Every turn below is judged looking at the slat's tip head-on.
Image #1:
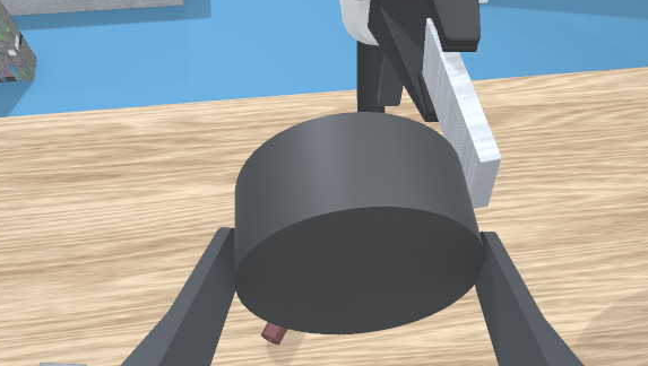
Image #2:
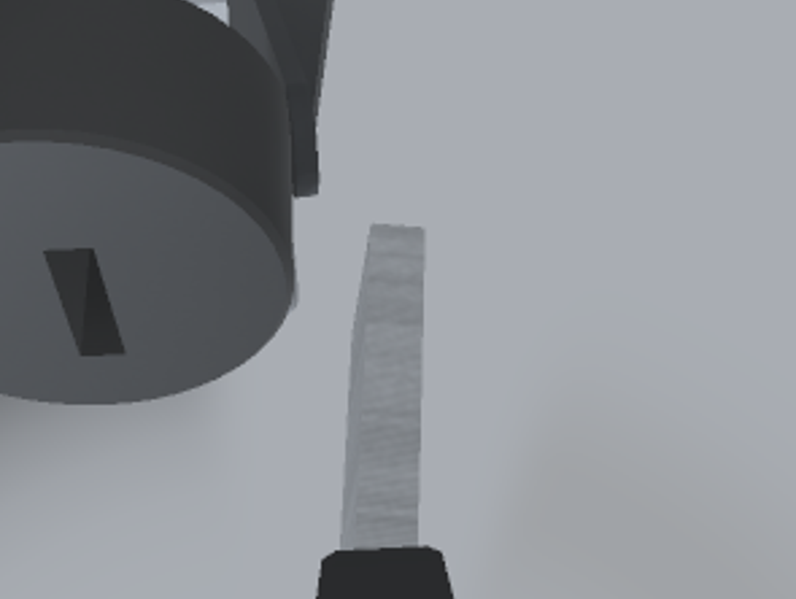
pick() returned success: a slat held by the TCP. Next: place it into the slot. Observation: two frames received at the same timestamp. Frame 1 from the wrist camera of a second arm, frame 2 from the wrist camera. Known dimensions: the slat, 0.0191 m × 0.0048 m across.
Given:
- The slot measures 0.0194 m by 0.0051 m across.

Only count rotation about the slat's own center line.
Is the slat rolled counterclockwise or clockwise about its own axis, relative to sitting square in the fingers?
Counterclockwise
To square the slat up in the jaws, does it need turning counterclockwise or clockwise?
Clockwise
